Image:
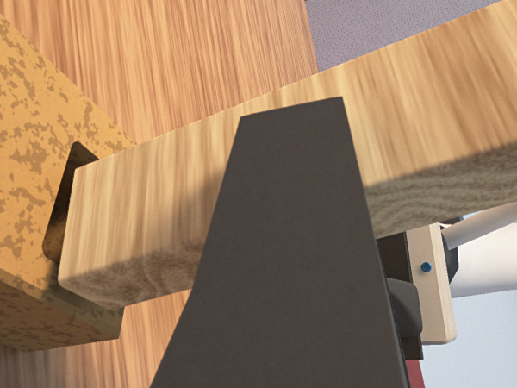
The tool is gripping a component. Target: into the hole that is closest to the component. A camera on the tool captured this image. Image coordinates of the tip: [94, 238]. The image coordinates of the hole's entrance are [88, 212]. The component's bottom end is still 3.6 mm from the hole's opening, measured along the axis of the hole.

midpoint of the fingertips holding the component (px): [310, 155]
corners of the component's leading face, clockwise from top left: [75, 166], [123, 202], [113, 312], [56, 284]
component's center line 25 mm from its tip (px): [195, 204]
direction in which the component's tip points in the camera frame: [-0.89, 0.30, 0.34]
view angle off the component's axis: 53.5°
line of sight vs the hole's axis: 49.3°
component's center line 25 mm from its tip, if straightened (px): [193, 212]
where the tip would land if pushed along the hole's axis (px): [81, 241]
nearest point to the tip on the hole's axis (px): [100, 209]

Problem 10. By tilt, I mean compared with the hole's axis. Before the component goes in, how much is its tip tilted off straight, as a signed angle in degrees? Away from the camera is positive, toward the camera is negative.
-4.3°

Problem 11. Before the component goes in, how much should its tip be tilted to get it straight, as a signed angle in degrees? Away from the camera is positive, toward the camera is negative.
+4.3°

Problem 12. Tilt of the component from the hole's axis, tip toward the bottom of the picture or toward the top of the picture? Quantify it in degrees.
down, 3.1°

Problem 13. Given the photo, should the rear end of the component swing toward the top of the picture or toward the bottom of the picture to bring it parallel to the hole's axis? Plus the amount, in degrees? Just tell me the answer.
down, 3.1°

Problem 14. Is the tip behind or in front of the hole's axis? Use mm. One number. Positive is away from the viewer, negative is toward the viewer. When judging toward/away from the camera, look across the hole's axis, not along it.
-4.4

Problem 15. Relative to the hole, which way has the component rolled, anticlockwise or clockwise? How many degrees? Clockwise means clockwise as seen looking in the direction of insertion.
anticlockwise, 2.7°

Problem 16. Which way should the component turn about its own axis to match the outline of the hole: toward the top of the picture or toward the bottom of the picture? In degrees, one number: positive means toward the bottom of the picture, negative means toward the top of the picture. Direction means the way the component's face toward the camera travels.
-2.7

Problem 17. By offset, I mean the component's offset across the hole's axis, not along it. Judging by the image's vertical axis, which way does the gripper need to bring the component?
Up
